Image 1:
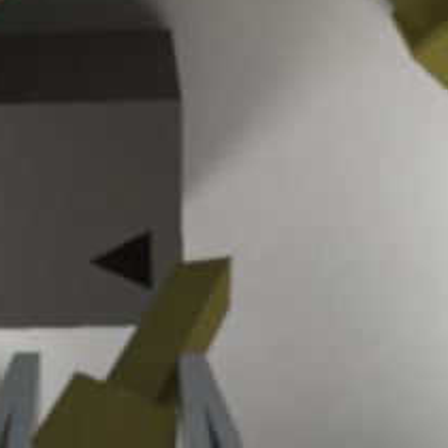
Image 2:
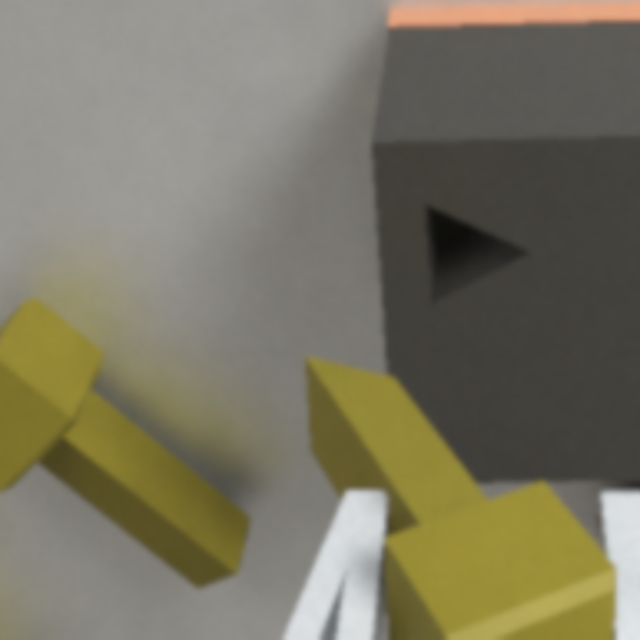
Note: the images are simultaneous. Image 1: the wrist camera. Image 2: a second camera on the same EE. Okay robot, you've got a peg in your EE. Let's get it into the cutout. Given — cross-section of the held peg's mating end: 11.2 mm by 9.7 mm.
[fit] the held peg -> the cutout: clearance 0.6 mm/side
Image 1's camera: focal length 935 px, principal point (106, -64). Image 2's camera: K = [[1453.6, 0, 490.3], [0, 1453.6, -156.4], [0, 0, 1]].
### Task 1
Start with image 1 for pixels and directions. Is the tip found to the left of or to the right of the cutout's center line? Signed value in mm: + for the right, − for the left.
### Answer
13.7
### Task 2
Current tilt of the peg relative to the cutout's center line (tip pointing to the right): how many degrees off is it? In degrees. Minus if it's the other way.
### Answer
28
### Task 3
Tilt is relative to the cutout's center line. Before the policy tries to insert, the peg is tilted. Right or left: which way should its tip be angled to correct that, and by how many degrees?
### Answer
Left, 28 degrees
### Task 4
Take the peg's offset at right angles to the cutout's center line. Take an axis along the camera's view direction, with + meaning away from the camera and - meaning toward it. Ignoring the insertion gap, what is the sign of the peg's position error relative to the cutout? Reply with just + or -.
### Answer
-
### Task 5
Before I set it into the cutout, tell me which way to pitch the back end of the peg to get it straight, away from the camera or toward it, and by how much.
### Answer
Toward the camera by 4°
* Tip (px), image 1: (213, 274)
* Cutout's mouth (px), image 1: (130, 261)
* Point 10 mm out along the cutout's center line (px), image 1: (131, 300)
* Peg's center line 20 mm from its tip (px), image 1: (161, 367)
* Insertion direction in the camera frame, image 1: [0.00, -0.33, 0.94]
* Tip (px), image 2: (335, 392)
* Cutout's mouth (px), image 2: (462, 254)
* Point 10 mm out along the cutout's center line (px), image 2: (460, 310)
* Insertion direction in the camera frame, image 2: [0.00, -0.33, 0.94]
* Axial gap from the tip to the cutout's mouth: 13.2 mm
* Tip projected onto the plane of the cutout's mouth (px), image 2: (347, 313)
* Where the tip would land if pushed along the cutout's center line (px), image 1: (205, 223)
